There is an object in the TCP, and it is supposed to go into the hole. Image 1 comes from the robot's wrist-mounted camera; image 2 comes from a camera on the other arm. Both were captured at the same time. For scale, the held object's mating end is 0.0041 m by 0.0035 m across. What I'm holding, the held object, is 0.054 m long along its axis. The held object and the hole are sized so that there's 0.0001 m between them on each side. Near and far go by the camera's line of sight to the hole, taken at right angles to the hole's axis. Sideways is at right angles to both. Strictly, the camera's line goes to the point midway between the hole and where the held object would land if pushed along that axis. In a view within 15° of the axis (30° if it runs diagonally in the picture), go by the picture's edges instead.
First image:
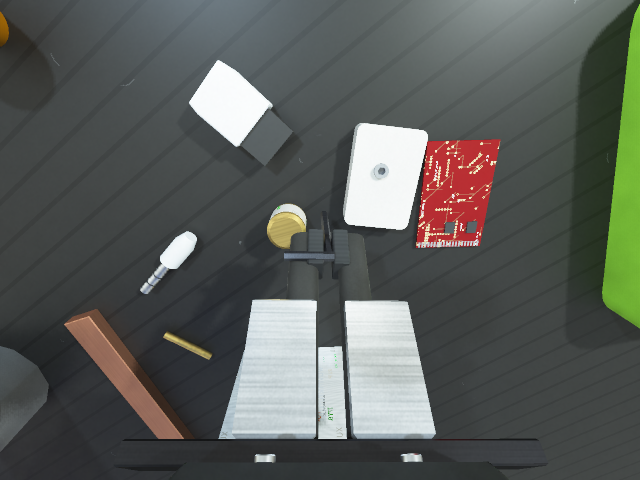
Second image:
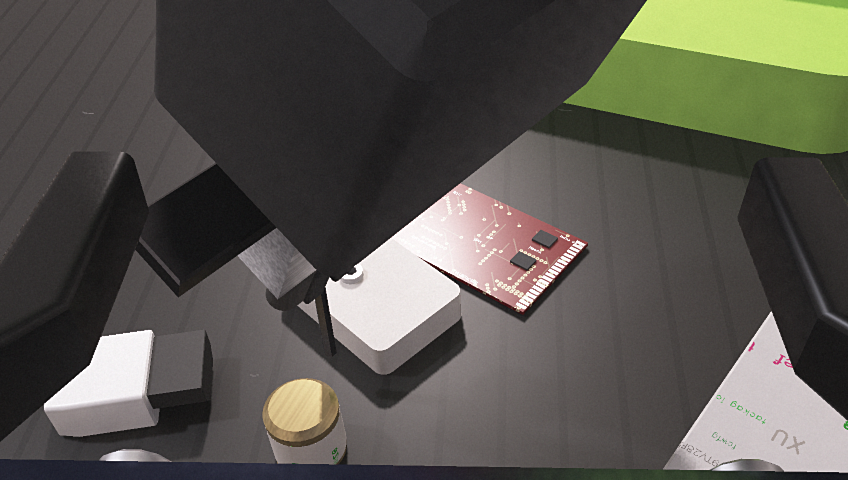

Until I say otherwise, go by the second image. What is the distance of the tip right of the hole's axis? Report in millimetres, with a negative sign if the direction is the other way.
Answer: -11.5
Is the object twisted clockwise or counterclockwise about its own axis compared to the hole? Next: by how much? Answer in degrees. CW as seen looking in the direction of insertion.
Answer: Hard to tell from this view: probably between 17° clockwise and 11° counterclockwise. A closer look or another angle would help.
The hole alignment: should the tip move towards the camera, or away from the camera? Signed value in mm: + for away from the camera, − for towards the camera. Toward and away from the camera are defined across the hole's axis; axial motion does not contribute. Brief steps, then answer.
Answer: The second image: tip at (330, 352), hole at (350, 270)
The first image: tip at (323, 213), hole at (381, 171)
Let g be the gap along the axis, d the offset away from the second image's camera, and s the offset to the right in the second image
s ≈ -11.5 mm
In the second image it looks -23.7 mm out along the axis: 0.71 g + 0.7 d + 0.02 s = -23.7
In the first image it looks 37.5 mm across the axis (down is positive): -1.0 d = 37.5
Solving: g = 3.9 mm, d = -37.5 mm
=> 37.5
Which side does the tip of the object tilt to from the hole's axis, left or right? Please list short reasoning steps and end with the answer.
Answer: Tip at (330, 352)
20 mm back along its center line: (322, 309)
If it were straight, that would be at (320, 309)
The difference has a component of 1.9 px right
At about 3.45 px/mm, that's 1.9 / 3.45 = 0.6 mm
Its back end leans asin(0.6 / 20) = 2° that way, so its tip points left
=> Left
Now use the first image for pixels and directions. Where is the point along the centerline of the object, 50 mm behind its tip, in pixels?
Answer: (328, 254)
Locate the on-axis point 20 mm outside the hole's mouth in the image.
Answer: (390, 178)
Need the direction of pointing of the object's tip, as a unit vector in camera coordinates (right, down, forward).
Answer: [-0.03, -0.42, 0.91]
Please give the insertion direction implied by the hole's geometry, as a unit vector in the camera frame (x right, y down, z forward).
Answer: [-0.02, -0.38, 0.92]
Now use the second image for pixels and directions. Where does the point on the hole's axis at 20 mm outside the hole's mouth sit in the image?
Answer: (343, 228)
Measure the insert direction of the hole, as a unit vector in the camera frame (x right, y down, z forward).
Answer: [0.07, 0.72, 0.69]
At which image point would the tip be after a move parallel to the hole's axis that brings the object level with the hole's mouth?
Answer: (332, 360)
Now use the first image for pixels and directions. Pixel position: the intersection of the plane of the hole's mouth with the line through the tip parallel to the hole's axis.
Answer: (323, 211)
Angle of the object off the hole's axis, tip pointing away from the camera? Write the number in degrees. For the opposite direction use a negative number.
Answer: -2
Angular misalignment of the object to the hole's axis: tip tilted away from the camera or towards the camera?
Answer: Towards
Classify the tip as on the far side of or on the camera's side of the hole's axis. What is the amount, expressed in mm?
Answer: Far side, 5.0 mm
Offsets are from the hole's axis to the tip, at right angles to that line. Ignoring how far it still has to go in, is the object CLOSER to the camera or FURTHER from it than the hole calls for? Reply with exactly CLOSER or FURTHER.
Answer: FURTHER
